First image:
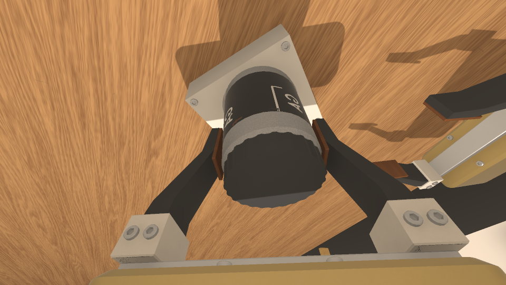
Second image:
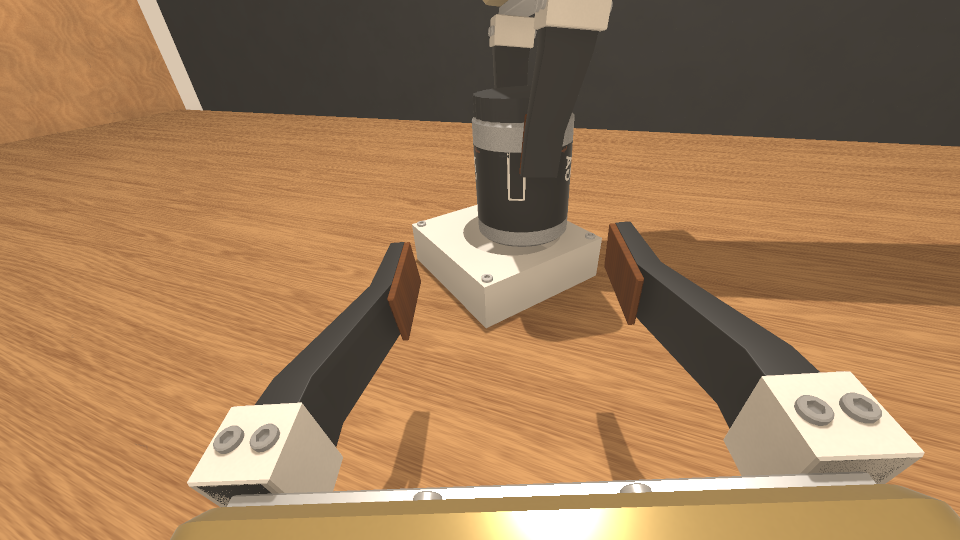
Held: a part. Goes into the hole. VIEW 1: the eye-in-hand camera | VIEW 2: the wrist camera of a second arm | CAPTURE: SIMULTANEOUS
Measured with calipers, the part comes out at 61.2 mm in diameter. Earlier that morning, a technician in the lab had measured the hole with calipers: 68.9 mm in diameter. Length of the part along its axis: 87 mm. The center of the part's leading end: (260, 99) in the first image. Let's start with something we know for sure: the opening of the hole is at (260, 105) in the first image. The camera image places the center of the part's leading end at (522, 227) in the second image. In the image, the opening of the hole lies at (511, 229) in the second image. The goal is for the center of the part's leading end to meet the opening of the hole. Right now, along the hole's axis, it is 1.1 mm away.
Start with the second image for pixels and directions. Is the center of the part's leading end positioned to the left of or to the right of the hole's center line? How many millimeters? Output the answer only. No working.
Right, 7.3 mm
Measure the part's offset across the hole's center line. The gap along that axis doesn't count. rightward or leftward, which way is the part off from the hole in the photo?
rightward
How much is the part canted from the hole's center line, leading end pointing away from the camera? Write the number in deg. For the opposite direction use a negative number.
-1
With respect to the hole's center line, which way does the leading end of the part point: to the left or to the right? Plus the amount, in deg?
Right, 1°
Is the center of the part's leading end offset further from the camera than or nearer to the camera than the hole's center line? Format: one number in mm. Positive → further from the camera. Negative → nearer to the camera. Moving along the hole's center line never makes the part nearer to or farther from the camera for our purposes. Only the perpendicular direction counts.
1.8
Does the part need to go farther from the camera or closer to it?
Closer to the camera, by 1.8 mm.
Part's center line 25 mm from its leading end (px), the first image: (263, 116)
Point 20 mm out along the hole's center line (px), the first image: (263, 118)
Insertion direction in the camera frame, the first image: [-0.10, -0.69, 0.71]
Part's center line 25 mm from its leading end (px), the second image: (522, 193)
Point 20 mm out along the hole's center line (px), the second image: (512, 203)
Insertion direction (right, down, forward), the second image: [0.04, 0.83, 0.55]
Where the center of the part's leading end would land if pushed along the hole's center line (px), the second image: (522, 228)
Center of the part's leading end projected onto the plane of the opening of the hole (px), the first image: (260, 98)
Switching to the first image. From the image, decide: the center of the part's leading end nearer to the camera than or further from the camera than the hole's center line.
Nearer
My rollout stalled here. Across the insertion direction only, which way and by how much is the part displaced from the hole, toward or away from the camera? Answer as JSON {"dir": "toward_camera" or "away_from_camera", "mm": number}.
{"dir": "toward_camera", "mm": 7.5}
